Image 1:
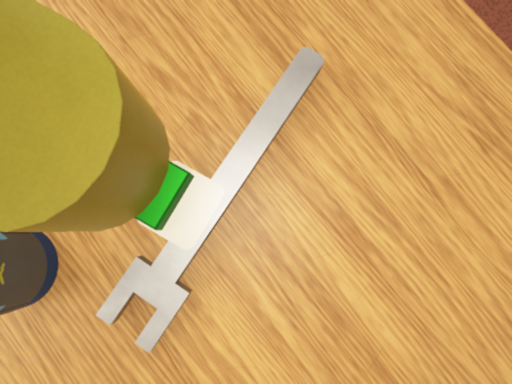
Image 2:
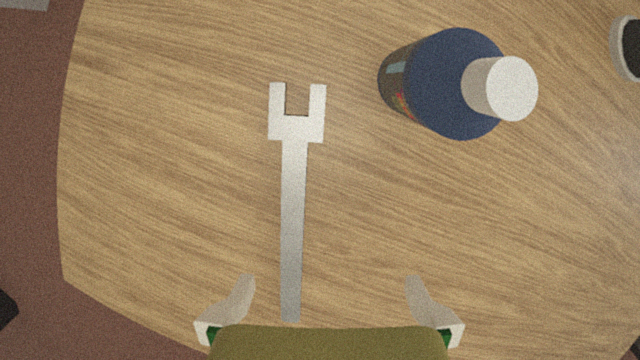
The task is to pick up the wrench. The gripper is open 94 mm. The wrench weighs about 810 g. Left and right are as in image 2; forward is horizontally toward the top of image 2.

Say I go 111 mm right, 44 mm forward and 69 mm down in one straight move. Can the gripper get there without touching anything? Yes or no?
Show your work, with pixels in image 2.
Path of the gripper's tip: [329, 284] to [468, 182]
Height above the table: 144 mm to 76 mm
Nothing is in the way.
Answer: Yes
